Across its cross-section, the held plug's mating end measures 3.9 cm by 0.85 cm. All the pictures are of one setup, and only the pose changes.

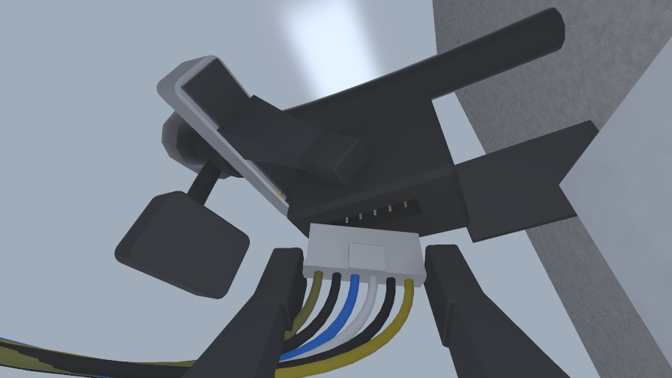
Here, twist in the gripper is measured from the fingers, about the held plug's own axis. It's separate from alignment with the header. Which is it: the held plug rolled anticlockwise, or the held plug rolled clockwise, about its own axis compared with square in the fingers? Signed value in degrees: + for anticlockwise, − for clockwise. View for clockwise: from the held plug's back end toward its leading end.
-11
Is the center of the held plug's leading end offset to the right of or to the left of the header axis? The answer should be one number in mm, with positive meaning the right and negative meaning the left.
-2.0

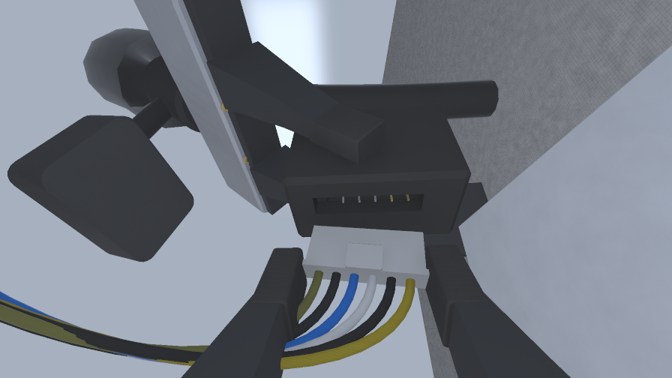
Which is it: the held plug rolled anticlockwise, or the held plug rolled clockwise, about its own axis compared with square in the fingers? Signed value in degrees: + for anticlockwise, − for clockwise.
0
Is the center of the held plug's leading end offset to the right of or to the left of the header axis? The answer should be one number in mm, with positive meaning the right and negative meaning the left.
-0.8

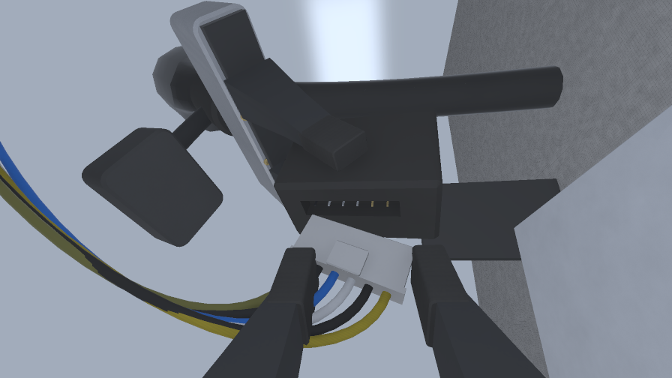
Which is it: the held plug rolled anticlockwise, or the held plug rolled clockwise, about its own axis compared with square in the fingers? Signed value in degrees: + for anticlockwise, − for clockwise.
0
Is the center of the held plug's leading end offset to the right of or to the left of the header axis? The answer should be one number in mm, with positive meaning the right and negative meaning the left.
+6.3

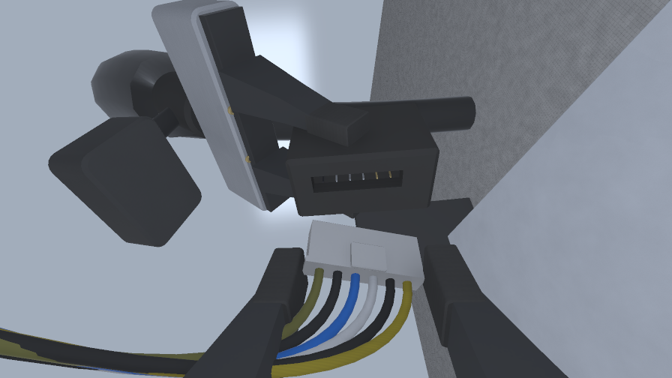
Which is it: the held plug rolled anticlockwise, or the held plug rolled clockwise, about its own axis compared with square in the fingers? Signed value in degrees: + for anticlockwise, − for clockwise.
-18
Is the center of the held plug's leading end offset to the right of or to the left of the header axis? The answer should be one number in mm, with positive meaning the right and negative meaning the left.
0.0

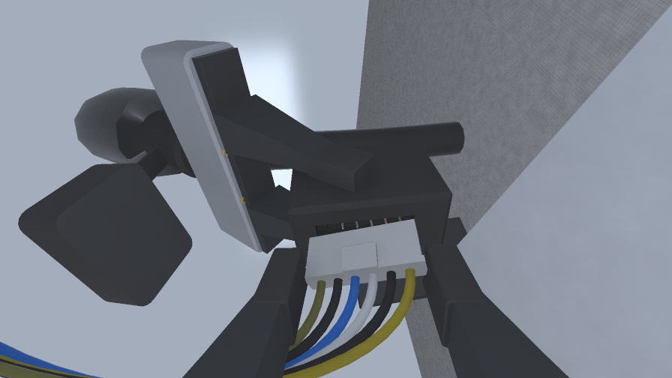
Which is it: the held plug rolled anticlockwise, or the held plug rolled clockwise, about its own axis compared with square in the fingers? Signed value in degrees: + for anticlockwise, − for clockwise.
+14
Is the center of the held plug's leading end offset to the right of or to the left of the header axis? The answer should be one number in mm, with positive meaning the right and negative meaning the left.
-1.5
